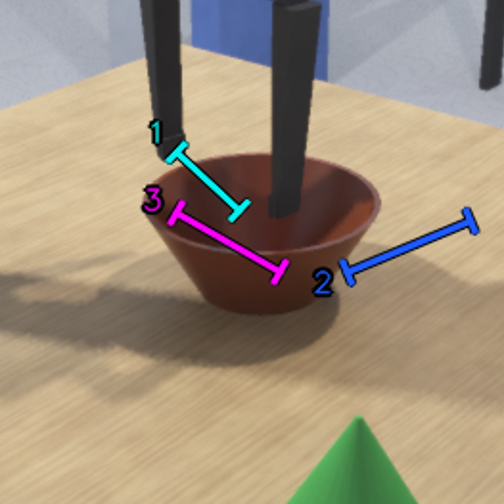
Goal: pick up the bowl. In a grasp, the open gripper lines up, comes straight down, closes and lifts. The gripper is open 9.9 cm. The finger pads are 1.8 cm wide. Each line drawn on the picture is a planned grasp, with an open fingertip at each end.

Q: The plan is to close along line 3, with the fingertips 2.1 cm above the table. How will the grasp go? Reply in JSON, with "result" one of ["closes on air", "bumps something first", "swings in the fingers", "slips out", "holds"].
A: {"result": "swings in the fingers"}
